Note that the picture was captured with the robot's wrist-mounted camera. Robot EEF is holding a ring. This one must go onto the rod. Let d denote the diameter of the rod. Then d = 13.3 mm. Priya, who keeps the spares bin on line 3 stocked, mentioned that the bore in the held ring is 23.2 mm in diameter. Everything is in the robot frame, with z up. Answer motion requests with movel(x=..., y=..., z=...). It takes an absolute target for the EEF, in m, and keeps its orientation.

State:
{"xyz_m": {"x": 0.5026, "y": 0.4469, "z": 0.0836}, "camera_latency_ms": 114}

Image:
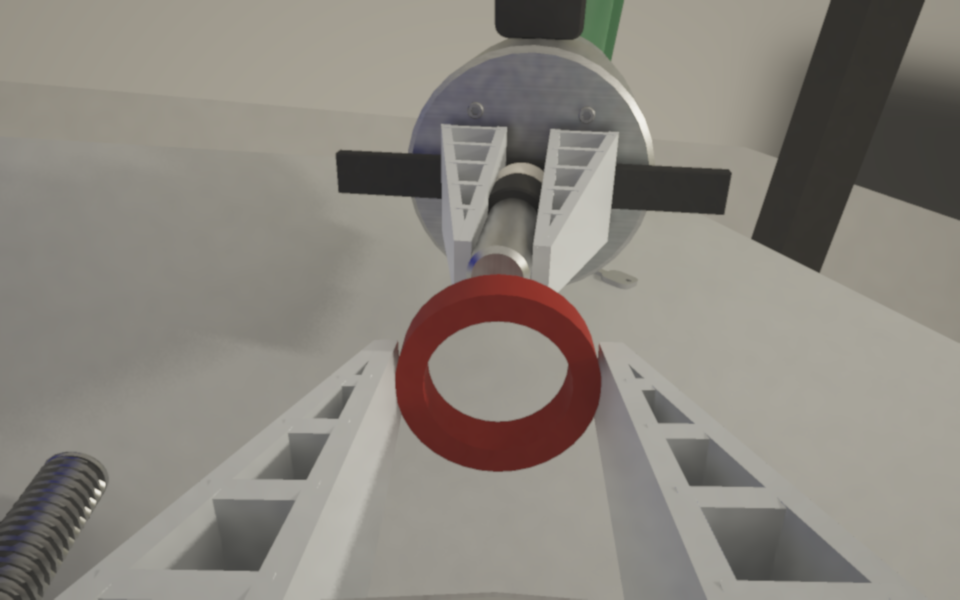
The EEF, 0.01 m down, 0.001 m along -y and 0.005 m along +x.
movel(x=0.5076, y=0.4459, z=0.0736)
